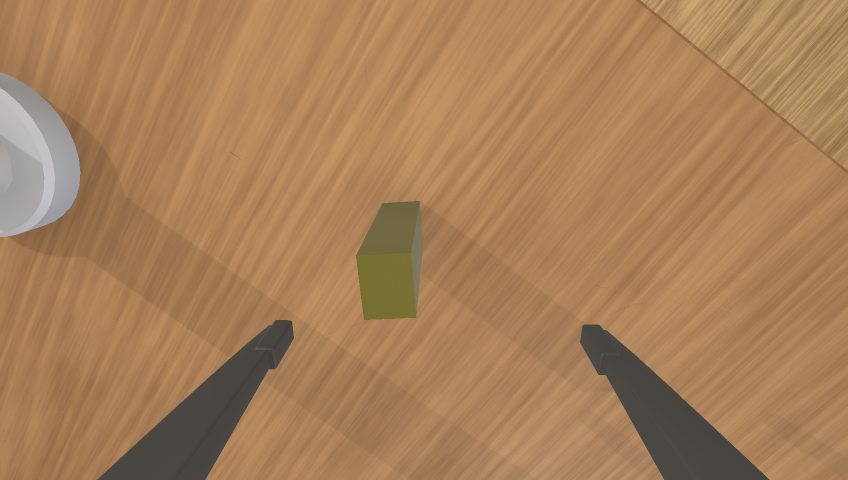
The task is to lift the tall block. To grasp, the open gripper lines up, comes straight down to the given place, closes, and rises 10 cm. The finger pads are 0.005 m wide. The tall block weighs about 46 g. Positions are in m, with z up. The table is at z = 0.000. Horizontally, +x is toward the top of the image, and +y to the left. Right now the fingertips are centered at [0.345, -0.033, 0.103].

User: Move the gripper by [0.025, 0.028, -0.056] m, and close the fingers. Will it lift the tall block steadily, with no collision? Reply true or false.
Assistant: false

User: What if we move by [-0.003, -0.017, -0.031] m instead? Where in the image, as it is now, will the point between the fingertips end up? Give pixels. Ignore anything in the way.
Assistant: [474, 300]

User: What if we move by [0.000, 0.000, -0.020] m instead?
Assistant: [435, 304]
